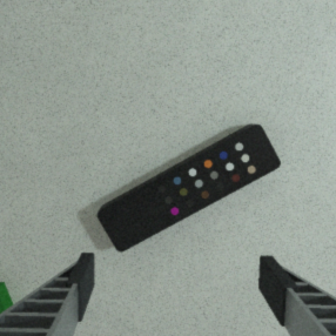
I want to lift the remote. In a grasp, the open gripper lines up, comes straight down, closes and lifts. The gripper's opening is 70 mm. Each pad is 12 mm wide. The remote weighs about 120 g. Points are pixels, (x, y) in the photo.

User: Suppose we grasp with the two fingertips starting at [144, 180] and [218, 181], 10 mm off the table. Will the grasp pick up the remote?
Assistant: No
